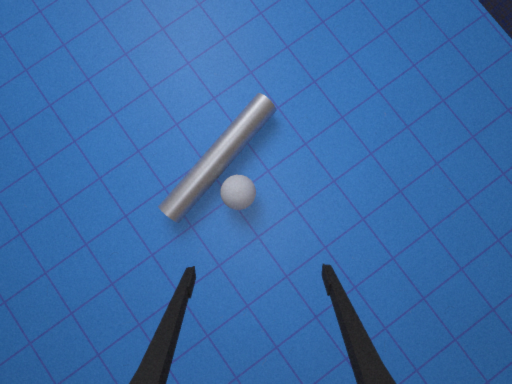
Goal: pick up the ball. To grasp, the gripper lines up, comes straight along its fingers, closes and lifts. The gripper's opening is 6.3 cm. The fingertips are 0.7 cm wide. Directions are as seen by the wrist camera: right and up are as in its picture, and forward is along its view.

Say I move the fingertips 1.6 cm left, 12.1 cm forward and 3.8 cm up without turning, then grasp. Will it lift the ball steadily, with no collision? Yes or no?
Yes

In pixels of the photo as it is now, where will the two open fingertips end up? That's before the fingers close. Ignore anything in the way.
(204, 194) and (274, 193)

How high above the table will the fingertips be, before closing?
1.9 cm
